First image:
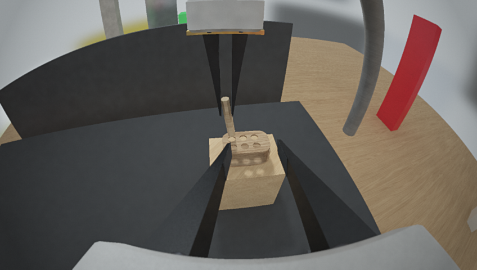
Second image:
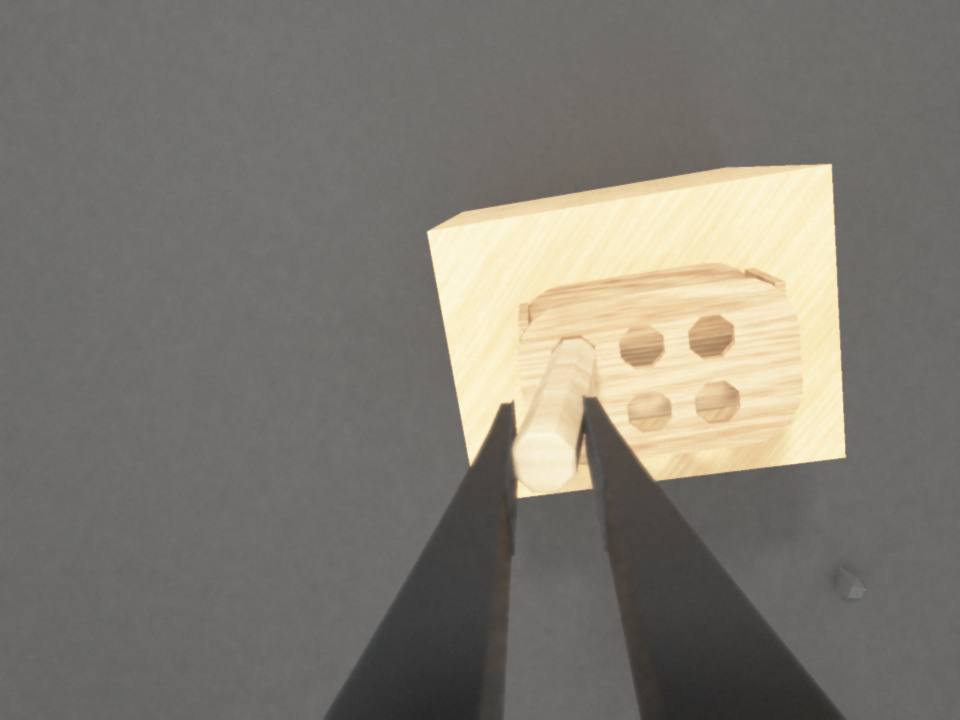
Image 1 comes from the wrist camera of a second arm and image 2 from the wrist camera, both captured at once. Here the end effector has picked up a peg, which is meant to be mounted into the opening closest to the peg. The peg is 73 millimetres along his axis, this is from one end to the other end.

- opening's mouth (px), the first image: (231, 138)
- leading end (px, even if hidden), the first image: (231, 134)
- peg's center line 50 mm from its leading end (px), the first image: (227, 111)
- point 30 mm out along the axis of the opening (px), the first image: (231, 125)
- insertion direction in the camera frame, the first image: [-0.02, 0.73, 0.68]
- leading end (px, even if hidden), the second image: (575, 359)
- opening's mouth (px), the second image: (573, 357)
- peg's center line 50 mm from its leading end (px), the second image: (556, 421)
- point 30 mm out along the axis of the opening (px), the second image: (580, 386)
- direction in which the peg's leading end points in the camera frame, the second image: [0.21, -0.27, 0.94]
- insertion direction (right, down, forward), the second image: [0.07, -0.25, 0.97]
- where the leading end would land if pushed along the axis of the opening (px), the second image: (573, 352)
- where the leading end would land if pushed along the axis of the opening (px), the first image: (231, 138)
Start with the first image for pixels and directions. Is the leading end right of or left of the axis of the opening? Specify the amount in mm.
left, 0.1 mm
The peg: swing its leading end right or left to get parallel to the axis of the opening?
left
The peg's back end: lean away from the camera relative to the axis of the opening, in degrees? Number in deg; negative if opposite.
-1
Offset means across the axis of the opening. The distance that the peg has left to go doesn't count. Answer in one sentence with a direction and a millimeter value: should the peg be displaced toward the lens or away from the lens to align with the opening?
It should be displaced 1.4 mm toward the lens.
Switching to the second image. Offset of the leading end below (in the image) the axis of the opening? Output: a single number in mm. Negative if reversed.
-1.3
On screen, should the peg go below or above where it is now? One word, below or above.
below
